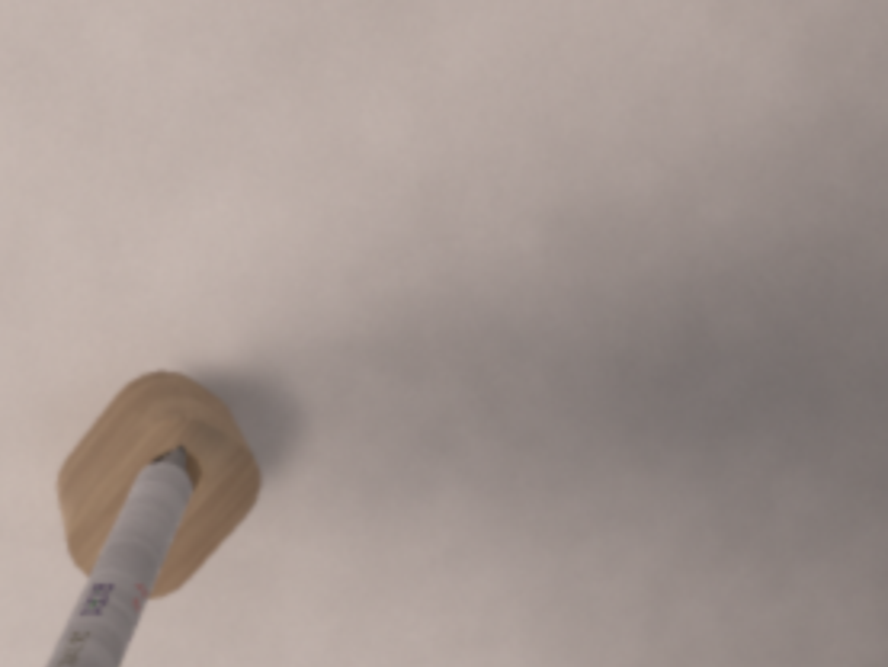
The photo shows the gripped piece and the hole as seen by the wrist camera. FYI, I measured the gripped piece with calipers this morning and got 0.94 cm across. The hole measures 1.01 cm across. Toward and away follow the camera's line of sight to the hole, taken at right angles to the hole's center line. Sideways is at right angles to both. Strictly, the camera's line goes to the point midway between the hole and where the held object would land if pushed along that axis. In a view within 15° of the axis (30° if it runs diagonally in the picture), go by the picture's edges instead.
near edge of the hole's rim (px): x=165, y=455
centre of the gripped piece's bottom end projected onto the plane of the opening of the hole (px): x=173, y=426
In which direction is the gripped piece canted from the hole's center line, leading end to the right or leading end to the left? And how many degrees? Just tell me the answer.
20.7° right
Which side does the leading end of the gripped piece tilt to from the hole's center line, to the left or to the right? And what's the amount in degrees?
20.7° right
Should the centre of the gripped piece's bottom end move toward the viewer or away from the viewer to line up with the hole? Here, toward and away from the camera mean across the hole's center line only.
away
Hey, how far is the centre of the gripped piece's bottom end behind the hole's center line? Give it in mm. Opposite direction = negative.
-10
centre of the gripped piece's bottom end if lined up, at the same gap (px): x=182, y=499
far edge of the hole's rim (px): x=183, y=500
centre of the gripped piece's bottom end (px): x=182, y=447
